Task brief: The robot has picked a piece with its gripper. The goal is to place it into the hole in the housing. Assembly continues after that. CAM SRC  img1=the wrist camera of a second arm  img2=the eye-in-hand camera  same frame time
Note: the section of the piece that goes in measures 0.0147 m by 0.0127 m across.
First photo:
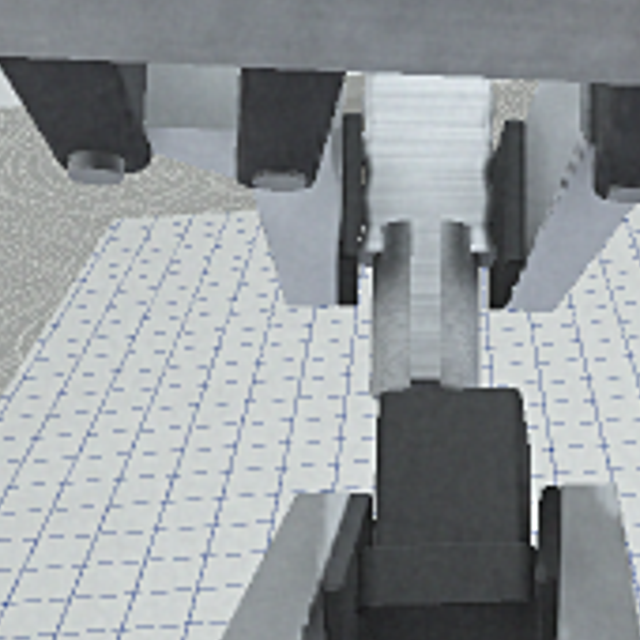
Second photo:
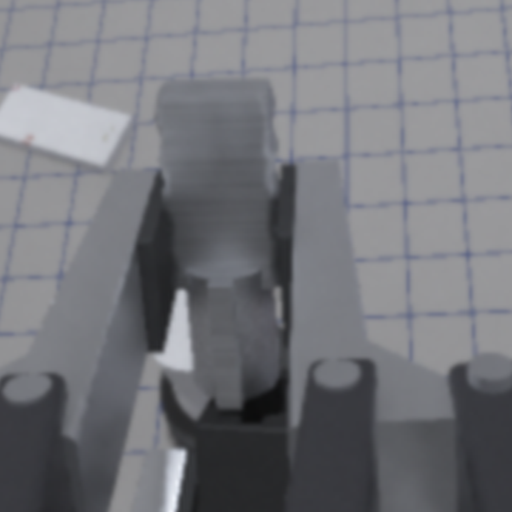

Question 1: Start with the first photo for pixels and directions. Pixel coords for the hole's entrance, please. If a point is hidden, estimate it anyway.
(457, 419)

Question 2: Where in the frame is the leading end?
(425, 397)

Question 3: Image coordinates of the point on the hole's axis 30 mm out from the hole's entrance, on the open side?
(459, 189)

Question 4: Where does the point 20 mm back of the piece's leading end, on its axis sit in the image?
(427, 231)

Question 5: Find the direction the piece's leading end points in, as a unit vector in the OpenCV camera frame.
[0.01, 0.96, -0.27]

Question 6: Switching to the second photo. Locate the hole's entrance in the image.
(262, 395)

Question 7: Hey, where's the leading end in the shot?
(237, 376)

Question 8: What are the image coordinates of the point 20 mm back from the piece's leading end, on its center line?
(227, 254)

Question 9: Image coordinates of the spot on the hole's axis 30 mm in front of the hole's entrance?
(254, 195)

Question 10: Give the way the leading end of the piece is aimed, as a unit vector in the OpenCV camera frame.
[0.05, 0.96, 0.28]

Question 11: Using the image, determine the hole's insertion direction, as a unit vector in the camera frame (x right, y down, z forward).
[0.03, 0.99, 0.10]

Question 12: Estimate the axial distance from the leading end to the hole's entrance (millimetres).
2.8

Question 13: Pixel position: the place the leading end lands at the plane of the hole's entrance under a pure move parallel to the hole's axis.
(238, 394)

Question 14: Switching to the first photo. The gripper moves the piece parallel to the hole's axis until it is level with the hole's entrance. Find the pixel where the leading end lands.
(424, 420)

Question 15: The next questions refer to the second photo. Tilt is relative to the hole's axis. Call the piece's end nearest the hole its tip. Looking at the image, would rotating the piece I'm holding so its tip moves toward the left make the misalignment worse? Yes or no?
No

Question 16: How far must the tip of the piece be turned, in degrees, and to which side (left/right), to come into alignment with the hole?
2 degrees, left

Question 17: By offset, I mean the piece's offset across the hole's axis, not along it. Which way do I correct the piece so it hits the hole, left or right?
right

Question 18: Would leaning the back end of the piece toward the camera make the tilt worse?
Yes

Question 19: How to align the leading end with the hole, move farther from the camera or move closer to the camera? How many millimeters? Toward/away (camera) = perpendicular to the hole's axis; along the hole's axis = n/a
1.1 mm closer
